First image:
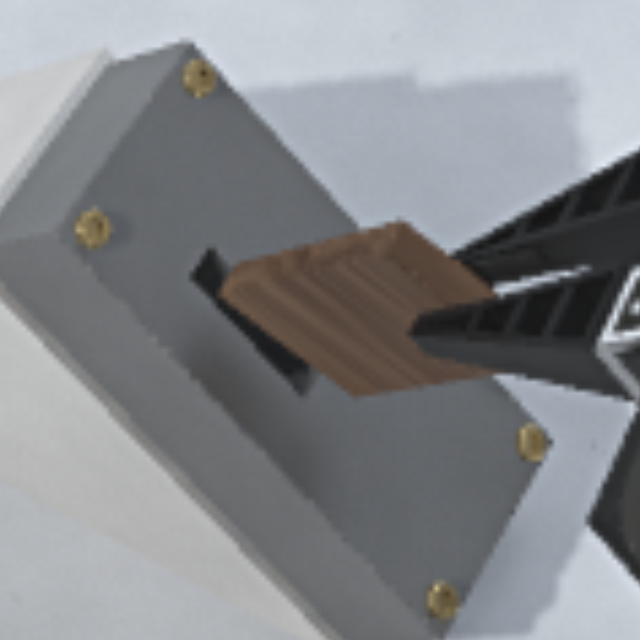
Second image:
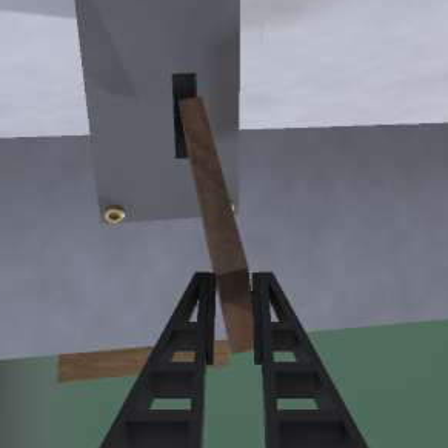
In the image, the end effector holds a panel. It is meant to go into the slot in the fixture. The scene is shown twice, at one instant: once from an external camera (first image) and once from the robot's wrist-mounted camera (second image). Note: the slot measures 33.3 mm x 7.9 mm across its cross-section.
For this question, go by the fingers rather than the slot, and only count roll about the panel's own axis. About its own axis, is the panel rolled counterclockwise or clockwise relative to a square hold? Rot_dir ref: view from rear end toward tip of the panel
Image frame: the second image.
Counterclockwise
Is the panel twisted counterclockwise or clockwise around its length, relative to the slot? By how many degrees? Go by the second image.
Counterclockwise, 7 degrees
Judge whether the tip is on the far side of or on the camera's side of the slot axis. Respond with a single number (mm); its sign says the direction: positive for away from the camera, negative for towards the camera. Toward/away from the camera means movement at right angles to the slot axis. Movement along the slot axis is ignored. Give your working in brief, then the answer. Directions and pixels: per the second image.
The second image: tip at (196, 137), slot at (185, 117)
The first image: tip at (294, 331), slot at (257, 323)
Let g be the gap along the axis, d the offset away from the second image's camera, and s the offset to the right in the second image
s ≈ 3.1 mm
In the second image it looks 6.4 mm out along the axis: 0.55 g + 0.83 d - 0.01 s = 6.4
In the first image it looks 6.4 mm out along the axis: 0.62 g - 0.51 d - 0.59 s = 6.4
Solving: g = 12.7 mm, d = -0.7 mm
Final answer: -0.7
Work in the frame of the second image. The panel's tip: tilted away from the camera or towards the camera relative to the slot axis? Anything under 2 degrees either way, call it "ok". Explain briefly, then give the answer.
If it were straight, the panel would be seen about 36° from end-on
It's seen about 44° from end-on
Its rear end leans 44 - 36 = 8° away from the camera, so its tip points towards the camera
Final answer: Towards
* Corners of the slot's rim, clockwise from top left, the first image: (210, 245), (324, 367), (304, 400), (189, 277)
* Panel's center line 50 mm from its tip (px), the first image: (436, 300)
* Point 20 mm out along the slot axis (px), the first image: (325, 310)
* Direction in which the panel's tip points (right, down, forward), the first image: [-0.42, 0.24, 0.88]
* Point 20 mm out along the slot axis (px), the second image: (187, 154)
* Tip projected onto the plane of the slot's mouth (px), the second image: (195, 114)
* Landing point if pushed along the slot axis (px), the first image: (252, 338)
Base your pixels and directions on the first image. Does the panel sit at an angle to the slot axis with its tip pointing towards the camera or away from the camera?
Away
